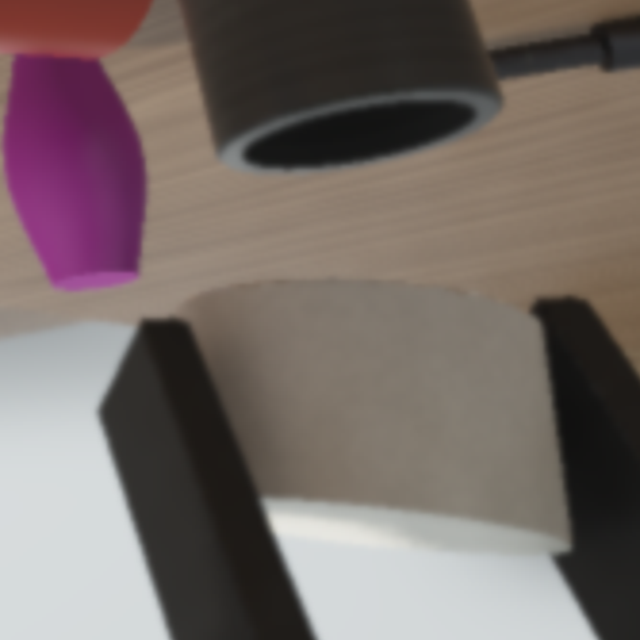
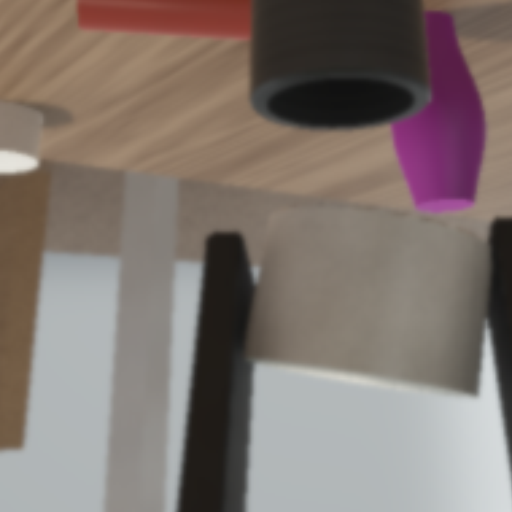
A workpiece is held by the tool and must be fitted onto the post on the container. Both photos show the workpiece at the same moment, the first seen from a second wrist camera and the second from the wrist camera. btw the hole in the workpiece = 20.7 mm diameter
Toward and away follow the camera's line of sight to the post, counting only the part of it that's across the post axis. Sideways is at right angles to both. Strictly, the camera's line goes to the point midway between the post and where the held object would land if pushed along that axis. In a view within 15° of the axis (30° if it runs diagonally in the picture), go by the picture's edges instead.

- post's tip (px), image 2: (341, 104)
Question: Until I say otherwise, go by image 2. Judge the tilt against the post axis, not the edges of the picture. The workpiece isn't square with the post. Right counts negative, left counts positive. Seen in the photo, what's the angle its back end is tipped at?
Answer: 12°
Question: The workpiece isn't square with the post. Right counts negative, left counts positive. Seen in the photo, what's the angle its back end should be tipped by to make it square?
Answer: -12°
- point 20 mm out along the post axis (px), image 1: (436, 421)
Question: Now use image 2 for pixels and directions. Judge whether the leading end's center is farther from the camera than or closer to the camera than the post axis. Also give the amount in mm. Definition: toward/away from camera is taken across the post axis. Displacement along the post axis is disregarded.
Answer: 14 mm farther
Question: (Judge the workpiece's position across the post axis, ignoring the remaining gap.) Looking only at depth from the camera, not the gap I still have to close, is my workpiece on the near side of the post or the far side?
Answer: It's on the far side.
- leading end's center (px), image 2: (381, 234)
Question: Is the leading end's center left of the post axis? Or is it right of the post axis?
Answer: right
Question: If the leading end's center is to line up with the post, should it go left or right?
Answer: left
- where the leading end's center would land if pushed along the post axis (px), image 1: (310, 189)
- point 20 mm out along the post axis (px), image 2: (348, 304)
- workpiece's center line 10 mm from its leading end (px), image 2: (367, 325)
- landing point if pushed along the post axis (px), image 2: (376, 141)
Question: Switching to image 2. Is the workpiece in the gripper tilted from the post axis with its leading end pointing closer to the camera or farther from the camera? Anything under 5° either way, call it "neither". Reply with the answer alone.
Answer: neither
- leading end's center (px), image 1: (346, 321)
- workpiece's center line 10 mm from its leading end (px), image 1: (355, 451)
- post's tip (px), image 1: (354, 137)
